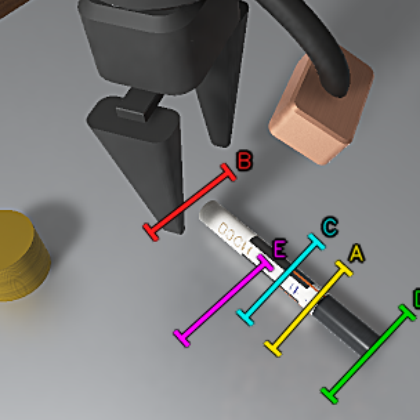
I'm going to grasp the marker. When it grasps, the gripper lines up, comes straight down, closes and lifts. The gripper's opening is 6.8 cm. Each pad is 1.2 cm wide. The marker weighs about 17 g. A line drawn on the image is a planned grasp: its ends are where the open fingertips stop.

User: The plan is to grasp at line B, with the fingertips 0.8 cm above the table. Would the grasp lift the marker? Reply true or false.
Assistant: false
